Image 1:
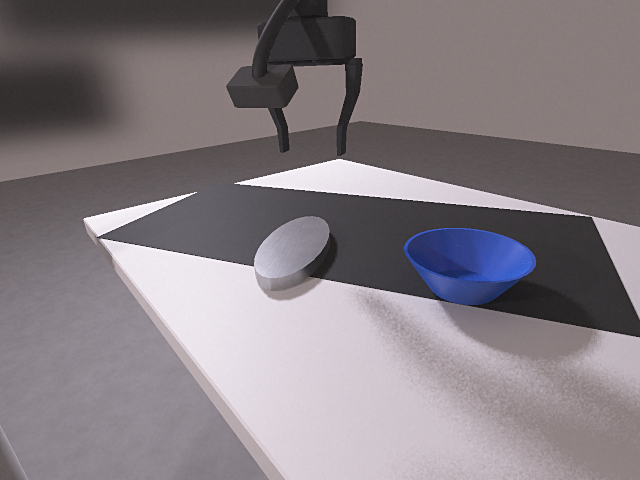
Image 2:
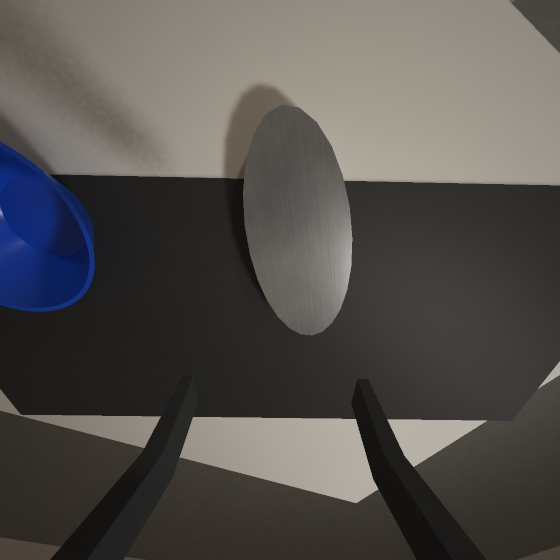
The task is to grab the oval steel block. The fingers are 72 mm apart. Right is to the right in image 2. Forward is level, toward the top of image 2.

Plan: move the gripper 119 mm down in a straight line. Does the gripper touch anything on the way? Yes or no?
Yes
